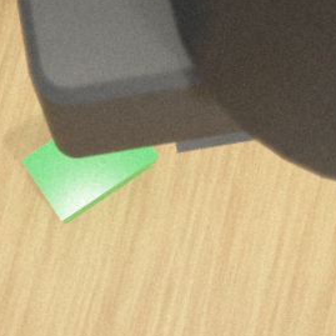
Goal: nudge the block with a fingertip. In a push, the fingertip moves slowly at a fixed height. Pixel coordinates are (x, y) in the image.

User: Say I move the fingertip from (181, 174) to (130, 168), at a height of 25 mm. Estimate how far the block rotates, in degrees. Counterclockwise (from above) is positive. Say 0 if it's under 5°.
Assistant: 17
